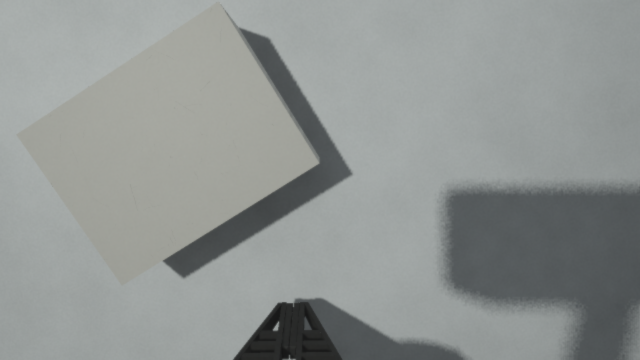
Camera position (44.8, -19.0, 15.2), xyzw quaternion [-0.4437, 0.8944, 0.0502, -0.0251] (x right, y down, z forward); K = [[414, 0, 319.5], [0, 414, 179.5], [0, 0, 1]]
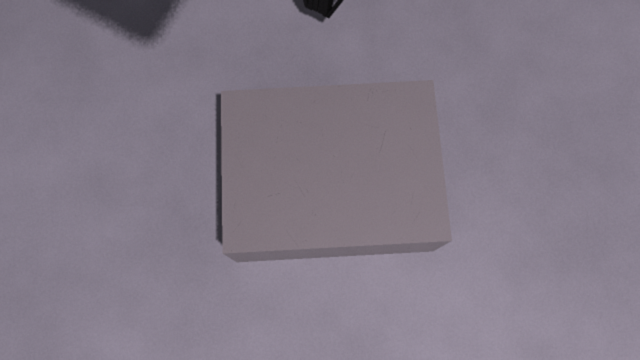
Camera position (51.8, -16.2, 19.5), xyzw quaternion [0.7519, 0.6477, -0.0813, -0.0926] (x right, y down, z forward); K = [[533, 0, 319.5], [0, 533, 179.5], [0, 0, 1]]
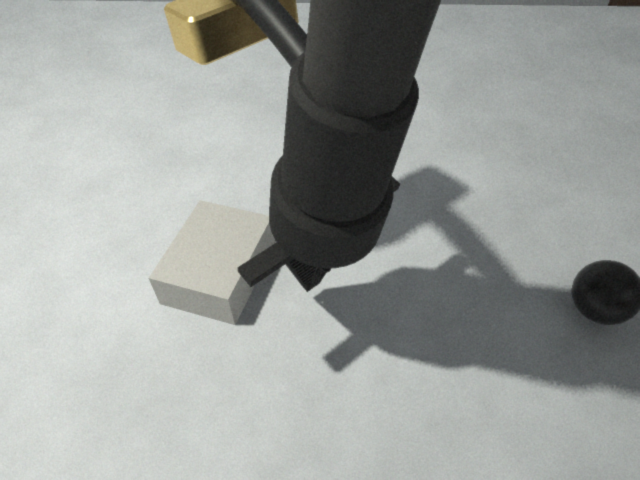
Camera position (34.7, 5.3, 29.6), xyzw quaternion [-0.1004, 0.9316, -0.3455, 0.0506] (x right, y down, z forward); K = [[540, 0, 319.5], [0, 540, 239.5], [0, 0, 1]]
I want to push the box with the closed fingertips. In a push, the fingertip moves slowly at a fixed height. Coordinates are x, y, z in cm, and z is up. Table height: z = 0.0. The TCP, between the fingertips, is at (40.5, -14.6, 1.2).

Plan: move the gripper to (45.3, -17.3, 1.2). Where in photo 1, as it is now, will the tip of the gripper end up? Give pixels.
(269, 152)

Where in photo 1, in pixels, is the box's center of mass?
(184, 147)

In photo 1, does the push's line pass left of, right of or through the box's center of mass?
Right of it

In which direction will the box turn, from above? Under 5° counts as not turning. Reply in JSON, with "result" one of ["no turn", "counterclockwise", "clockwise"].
{"result": "counterclockwise"}

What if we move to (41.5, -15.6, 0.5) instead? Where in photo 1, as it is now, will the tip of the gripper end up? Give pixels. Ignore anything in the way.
(301, 262)
